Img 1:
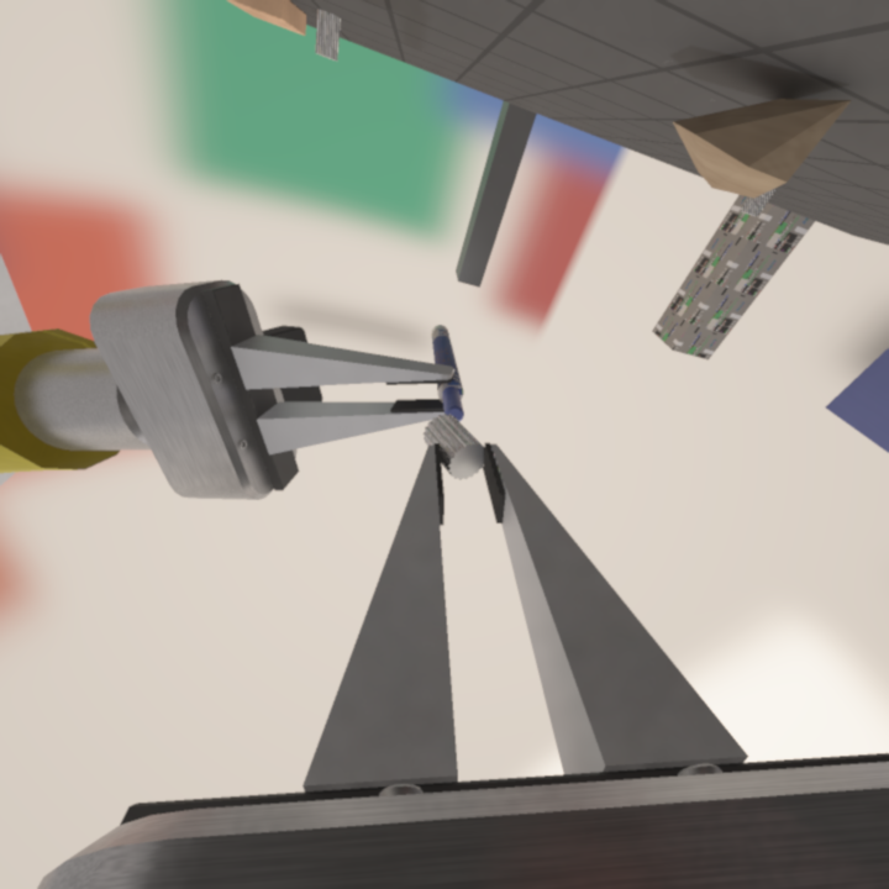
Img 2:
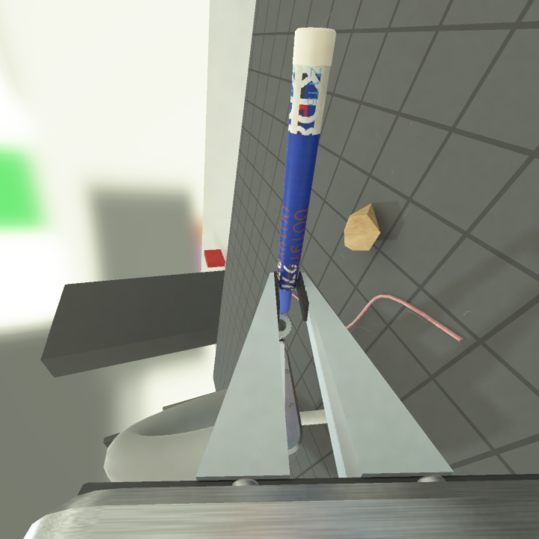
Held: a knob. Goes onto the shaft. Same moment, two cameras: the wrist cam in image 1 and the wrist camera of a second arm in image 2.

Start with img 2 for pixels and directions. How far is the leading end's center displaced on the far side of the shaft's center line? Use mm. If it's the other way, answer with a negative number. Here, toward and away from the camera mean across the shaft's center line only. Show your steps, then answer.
Img 2: leading end at (280, 325), shaft at (283, 309)
Img 1: leading end at (441, 431), shaft at (454, 415)
Let g be the gap along the axis, d the offset away from img 2's camera, and s the offset to the right in img 2
s ≈ -0.9 mm
In img 2 it looks 10.6 mm out along the axis: 0.64 g - 0.77 d = 10.6
In img 1 it looks -6.4 mm across the axis (right is positive): 1.0 d - 0.06 s = -6.4
Solving: g = 8.8 mm, d = -6.5 mm
Answer: -6.5

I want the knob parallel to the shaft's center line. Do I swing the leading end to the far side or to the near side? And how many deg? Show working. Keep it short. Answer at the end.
Leading end at (280, 325)
10 mm back along its center line: (277, 328)
If it were straight, that would be at (279, 333)
The difference has a component of 4.4 px to the far side
At about 1.2 px/mm, that's 4.4 / 1.2 = 3.7 mm
Its rear end leans asin(3.7 / 10) = 22° that way, so its leading end points to the near side
Answer: Far side, 22°

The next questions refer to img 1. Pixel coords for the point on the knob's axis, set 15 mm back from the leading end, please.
(459, 451)

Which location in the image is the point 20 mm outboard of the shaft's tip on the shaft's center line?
(459, 439)

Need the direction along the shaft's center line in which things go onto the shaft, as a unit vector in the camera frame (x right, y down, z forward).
[-0.06, -0.50, 0.86]

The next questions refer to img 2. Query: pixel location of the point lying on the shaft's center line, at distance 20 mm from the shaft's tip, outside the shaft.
(281, 327)

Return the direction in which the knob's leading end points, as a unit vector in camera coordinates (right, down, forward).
[0.16, -0.43, -0.89]

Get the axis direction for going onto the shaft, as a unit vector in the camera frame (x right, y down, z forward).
[0.03, -0.75, -0.66]

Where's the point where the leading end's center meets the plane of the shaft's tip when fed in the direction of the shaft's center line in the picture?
(281, 317)

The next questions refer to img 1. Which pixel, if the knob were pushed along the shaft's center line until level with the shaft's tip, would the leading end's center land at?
(440, 421)
